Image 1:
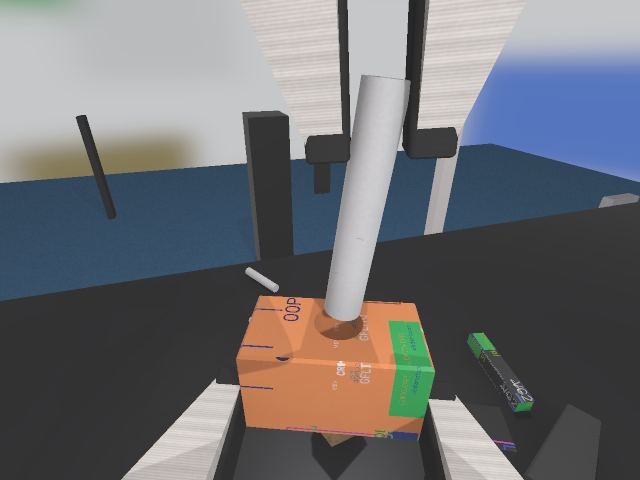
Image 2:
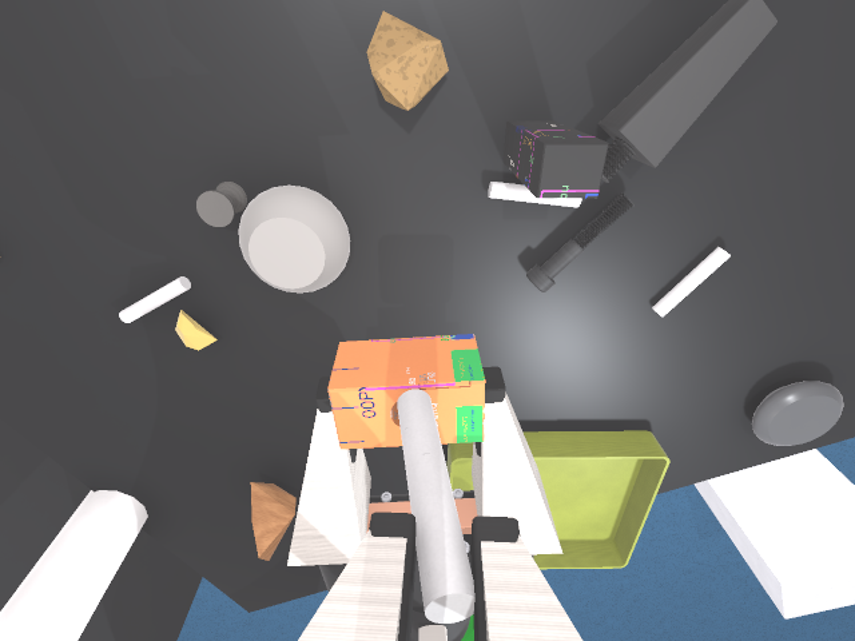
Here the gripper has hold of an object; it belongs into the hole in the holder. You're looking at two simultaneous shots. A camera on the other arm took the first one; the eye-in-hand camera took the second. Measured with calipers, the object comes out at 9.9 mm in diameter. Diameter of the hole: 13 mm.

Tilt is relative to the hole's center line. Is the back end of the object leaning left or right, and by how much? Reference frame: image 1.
Right, 6°
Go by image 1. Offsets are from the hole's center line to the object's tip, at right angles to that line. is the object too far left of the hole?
no
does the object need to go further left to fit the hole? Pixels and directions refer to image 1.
yes
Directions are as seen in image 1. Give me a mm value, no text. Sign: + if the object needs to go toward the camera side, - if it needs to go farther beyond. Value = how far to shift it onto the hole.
4.9
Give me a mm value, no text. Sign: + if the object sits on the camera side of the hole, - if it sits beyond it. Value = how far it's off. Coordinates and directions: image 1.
-4.9
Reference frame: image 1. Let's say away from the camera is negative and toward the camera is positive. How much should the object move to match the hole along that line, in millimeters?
+4.9 mm
